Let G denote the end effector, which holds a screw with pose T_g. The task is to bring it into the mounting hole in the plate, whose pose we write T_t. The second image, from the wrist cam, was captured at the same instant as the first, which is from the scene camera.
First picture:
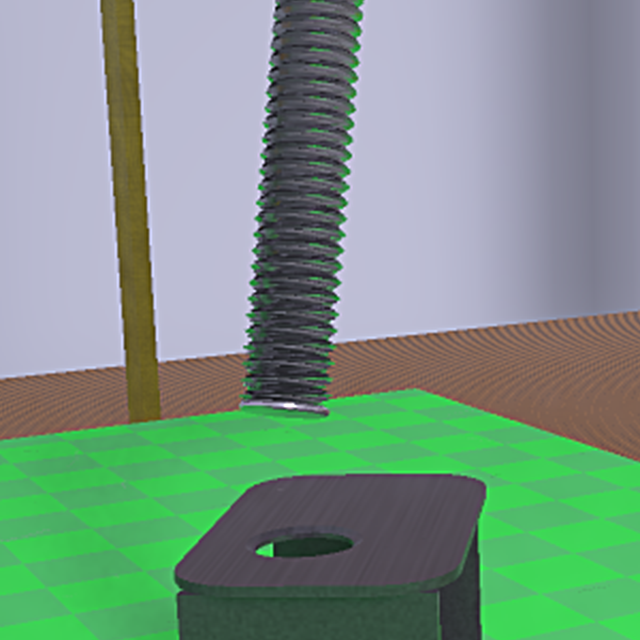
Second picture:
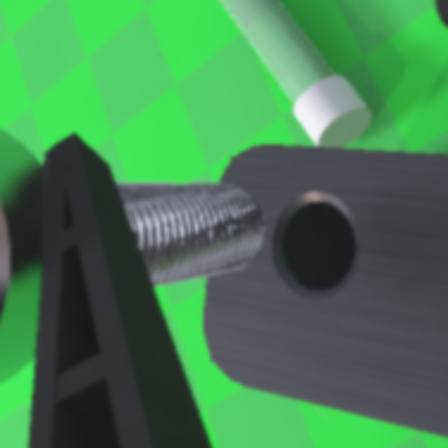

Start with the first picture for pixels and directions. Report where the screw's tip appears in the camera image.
x=284, y=413
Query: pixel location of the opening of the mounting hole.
x=304, y=540
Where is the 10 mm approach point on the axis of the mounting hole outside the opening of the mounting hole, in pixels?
x=302, y=496
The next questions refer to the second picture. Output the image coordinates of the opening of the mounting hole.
x=314, y=245
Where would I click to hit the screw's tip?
x=225, y=226
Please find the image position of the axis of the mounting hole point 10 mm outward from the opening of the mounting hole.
x=290, y=242
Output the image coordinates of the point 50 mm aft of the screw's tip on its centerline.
x=127, y=236
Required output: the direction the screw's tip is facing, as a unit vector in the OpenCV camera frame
[0.44, 0.13, 0.89]
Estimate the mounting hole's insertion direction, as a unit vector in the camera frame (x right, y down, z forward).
[0.68, 0.20, 0.70]
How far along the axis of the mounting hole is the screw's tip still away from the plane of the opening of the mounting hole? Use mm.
29 mm
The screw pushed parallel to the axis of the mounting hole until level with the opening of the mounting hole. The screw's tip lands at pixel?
x=300, y=235
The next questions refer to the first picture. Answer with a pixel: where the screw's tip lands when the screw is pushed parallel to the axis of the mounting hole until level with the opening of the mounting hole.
x=291, y=546
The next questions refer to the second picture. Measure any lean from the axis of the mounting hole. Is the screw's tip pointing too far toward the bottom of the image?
No
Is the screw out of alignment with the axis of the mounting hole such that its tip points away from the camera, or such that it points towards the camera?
away
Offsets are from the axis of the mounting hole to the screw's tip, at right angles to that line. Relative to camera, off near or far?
Far
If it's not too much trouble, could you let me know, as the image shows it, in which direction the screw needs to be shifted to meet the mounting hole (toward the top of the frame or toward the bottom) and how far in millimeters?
Toward the bottom of the frame, 2 mm
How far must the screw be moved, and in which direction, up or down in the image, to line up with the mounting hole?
2 mm down
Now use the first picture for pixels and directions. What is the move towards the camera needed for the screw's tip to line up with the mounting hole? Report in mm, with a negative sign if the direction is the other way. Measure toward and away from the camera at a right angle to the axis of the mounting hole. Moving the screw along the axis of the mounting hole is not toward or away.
-4
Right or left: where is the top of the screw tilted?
right
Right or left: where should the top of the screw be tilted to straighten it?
left
